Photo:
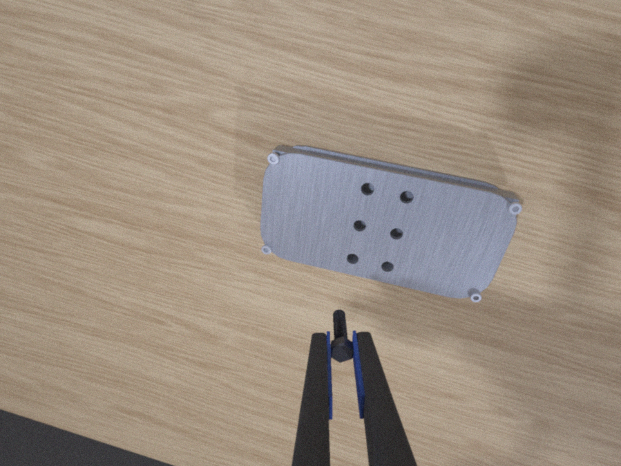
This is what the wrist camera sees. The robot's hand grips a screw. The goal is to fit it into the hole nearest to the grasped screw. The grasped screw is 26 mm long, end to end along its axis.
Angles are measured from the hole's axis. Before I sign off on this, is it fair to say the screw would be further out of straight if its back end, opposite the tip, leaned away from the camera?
No

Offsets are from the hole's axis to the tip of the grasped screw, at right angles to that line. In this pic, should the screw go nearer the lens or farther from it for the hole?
Farther

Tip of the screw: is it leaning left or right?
Left.

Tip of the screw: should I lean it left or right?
Right.
